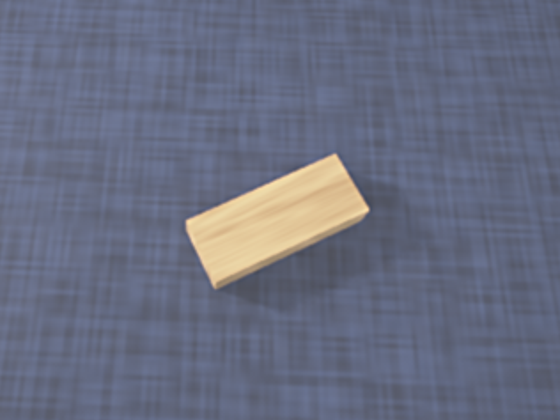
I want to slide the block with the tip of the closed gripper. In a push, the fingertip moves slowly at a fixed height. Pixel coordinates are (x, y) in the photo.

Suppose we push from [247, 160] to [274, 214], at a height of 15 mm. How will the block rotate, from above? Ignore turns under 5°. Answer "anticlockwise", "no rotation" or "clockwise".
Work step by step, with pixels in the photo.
In the photo, it goes mostly down.
The center of mass is at [276, 220].
The push's line passes through the center of mass.
Pushing down, through the center of mass, slides it with almost no turn.
Answer: no rotation
